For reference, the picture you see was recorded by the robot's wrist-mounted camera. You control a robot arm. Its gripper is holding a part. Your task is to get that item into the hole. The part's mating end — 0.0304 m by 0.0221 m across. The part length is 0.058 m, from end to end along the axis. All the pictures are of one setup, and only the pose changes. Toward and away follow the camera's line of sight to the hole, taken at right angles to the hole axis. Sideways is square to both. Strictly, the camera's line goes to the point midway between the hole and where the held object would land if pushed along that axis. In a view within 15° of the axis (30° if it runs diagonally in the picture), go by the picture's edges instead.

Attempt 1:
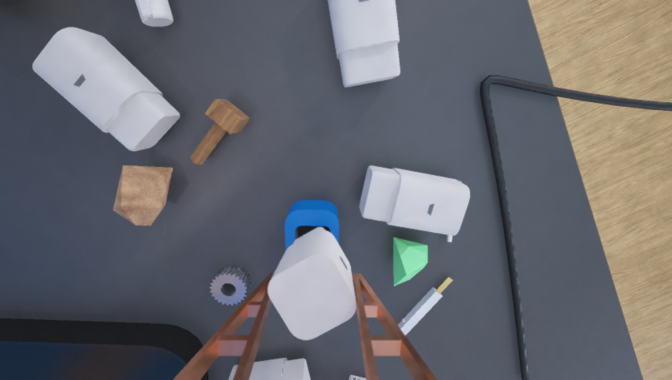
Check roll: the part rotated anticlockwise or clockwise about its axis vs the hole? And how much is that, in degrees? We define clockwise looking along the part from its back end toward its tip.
30° anticlockwise
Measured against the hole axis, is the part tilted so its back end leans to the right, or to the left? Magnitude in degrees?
2° left
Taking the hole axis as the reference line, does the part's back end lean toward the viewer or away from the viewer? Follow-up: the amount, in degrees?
10° toward
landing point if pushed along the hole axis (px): (319, 248)
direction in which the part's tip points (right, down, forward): [0.00, -0.10, 1.00]

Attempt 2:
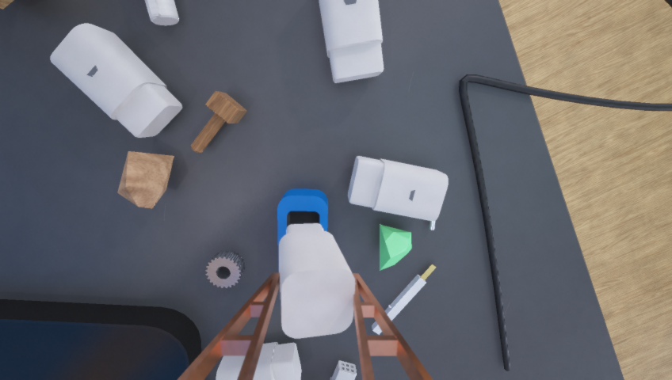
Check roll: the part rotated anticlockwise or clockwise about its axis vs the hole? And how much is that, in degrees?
0°
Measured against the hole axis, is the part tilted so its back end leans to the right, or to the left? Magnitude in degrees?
11° right
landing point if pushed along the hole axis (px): (306, 232)
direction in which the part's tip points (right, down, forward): [-0.21, -0.24, 0.95]

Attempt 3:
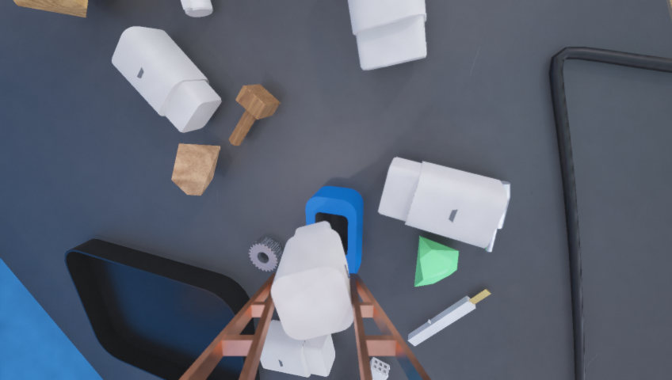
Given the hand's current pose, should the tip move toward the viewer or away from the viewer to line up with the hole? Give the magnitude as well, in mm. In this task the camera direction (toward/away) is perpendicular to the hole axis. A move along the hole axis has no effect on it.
3 mm toward
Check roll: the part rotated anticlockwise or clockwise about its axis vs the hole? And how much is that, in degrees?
16° anticlockwise
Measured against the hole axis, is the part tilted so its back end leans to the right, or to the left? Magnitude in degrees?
13° right
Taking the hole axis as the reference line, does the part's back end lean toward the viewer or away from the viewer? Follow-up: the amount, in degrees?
17° toward
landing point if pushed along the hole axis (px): (325, 235)
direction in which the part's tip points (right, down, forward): [-0.02, -0.24, 0.97]

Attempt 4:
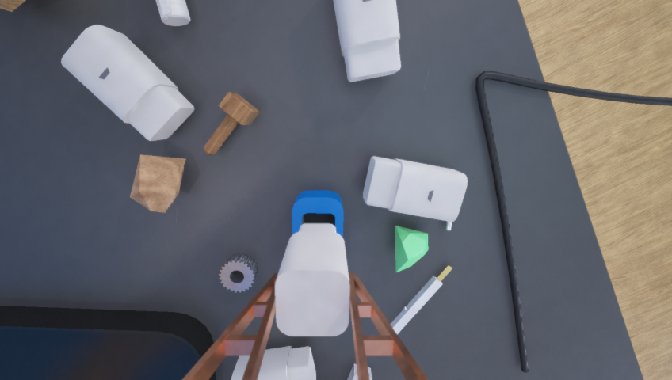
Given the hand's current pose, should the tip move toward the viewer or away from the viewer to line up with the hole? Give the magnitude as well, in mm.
0 mm
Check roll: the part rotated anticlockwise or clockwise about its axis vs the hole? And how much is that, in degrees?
0°
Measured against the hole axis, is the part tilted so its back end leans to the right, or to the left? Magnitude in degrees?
0°
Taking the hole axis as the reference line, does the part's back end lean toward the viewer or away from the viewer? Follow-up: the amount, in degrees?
0°
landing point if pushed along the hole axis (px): (318, 234)
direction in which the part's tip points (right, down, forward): [-0.02, -0.24, 0.97]

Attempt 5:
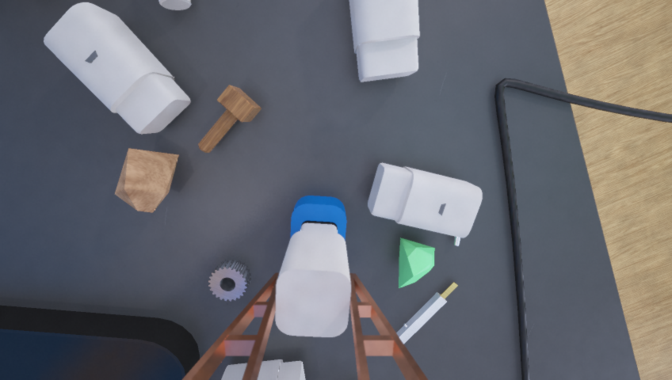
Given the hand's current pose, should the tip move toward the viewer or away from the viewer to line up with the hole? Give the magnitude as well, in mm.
0 mm
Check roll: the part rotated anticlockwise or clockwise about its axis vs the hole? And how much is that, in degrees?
0°
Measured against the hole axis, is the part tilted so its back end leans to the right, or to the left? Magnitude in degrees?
0°
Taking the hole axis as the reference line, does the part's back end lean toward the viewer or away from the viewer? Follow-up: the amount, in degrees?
0°
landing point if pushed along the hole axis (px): (318, 243)
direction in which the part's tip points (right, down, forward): [-0.02, -0.24, 0.97]
